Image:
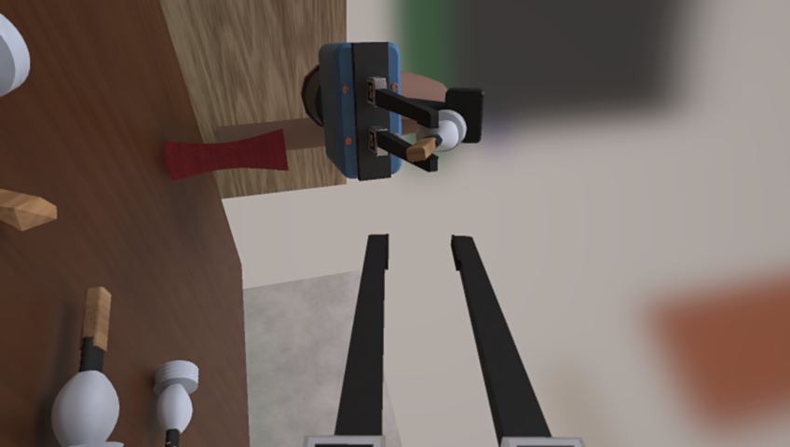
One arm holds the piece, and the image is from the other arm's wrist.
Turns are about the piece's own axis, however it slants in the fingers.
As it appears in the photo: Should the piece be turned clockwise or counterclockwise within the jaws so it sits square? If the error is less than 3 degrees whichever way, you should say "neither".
Clockwise

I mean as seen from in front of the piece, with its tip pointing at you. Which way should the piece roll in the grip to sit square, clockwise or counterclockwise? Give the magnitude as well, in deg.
10 degrees clockwise

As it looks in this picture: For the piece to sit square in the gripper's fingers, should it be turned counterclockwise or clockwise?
Clockwise

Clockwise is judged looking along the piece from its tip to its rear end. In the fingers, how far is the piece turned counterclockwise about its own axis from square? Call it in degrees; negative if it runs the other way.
10
